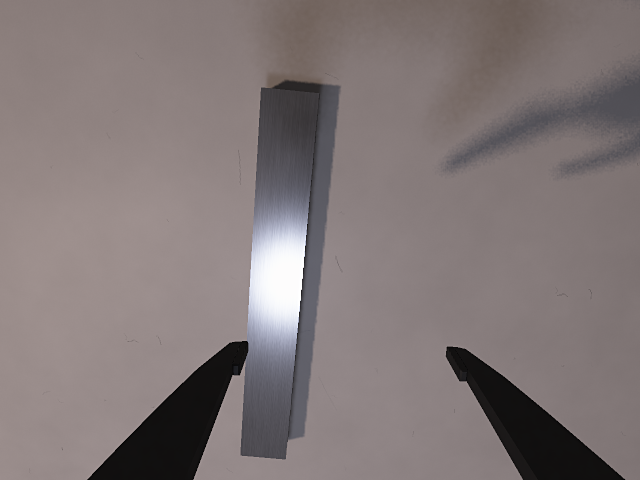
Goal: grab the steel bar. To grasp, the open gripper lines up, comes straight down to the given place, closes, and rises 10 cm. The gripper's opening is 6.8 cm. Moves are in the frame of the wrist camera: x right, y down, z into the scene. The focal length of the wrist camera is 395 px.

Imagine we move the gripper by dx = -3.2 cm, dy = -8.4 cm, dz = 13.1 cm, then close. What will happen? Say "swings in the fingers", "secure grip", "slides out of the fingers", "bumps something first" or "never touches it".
swings in the fingers

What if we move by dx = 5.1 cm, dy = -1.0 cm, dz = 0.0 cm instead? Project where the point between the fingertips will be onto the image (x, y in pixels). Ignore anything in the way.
(494, 319)

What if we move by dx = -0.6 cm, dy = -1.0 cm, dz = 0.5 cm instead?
(330, 315)

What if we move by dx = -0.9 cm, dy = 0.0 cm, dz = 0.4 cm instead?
(320, 345)

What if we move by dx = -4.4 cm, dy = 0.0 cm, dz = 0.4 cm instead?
(222, 345)

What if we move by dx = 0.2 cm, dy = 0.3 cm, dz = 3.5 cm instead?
(347, 332)

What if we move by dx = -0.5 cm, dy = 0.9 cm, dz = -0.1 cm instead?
(333, 377)

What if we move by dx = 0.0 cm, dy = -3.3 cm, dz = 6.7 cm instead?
(338, 248)

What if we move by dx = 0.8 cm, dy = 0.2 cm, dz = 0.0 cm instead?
(369, 354)
